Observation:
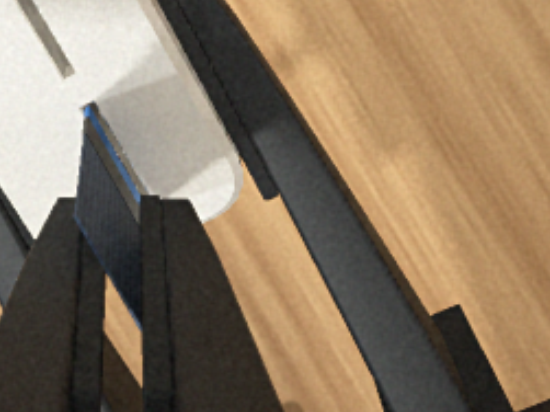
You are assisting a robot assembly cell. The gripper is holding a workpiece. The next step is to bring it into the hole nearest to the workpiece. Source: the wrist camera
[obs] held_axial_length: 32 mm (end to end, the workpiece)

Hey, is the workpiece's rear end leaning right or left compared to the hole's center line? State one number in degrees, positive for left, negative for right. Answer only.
0
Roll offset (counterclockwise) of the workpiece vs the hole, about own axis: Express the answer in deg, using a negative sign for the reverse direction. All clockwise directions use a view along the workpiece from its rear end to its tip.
0
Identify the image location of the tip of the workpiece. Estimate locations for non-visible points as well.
[119, 162]
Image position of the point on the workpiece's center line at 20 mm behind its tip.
[117, 231]
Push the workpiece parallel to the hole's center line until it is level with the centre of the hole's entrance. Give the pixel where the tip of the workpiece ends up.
[119, 158]
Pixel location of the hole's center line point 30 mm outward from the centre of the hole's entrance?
[120, 301]
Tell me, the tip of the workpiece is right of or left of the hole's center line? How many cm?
0.0 cm
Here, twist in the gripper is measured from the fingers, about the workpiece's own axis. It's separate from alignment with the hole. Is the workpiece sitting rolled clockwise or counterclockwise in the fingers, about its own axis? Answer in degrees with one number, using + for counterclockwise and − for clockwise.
28
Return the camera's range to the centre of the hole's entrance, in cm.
14.1 cm
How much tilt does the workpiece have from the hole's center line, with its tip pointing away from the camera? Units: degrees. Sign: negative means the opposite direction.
7
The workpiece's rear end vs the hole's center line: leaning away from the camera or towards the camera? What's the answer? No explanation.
Towards
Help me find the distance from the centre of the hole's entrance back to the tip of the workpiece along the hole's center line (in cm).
0.1
